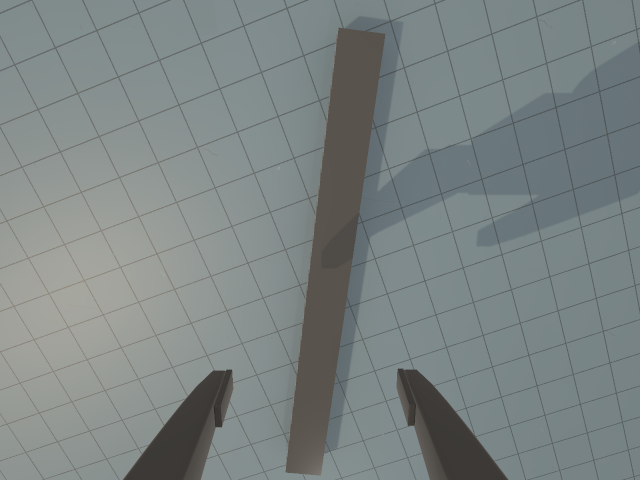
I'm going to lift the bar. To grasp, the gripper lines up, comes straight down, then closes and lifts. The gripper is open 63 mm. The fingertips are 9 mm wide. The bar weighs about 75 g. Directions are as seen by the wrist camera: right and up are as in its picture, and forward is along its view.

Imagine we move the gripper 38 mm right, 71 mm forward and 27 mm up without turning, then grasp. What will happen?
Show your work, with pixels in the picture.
Open fingertips: [328, 288] and [443, 288]
Their height above the table: 5 mm
Way in: a finger hits the bar at [325, 303].
Answer: A finger hits the bar on the way in.

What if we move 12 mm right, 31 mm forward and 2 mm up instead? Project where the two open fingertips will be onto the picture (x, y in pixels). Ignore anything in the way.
[272, 351] and [410, 351]

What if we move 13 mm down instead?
[233, 411] and [396, 410]

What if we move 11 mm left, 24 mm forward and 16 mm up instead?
[217, 326] and [361, 325]

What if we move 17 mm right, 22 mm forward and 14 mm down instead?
[283, 395] and [427, 394]
